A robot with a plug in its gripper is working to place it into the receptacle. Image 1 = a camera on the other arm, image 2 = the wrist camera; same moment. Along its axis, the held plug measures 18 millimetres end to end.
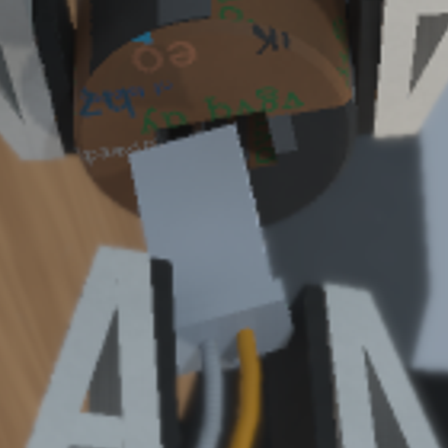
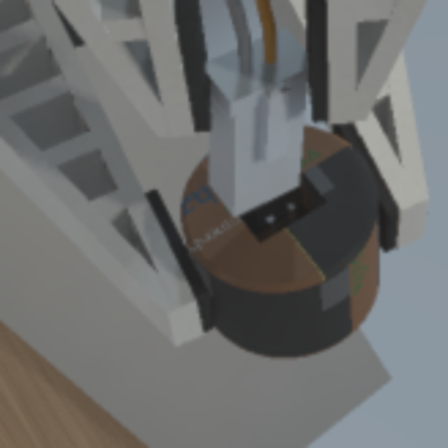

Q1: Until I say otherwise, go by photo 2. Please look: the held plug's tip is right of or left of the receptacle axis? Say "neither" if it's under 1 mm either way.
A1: Left
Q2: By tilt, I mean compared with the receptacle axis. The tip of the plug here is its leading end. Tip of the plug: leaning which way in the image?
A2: Left
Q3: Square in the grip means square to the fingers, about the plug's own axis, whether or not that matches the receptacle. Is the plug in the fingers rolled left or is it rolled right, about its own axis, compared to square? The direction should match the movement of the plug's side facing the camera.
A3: Right
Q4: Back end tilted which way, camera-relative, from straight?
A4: Away from the camera.
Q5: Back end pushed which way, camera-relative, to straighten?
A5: Toward the camera.
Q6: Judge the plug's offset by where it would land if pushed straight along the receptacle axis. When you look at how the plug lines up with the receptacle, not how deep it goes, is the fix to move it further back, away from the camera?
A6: No
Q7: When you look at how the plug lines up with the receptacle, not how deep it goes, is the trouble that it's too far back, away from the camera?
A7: Yes
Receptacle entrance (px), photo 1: (216, 147)
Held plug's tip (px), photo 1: (188, 159)
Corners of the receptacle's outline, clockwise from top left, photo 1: (151, 129), (265, 110), (278, 163), (169, 181)
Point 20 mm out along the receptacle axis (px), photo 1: (222, 343)
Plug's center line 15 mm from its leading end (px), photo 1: (219, 305)
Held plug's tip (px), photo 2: (254, 187)
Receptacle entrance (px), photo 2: (279, 205)
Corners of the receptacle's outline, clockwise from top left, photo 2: (232, 208), (299, 167), (327, 202), (260, 243)
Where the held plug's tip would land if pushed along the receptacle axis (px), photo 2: (256, 202)
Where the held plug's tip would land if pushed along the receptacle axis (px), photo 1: (187, 133)
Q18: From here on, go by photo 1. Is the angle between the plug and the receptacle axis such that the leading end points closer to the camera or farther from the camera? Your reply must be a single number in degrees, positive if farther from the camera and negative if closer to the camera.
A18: 0
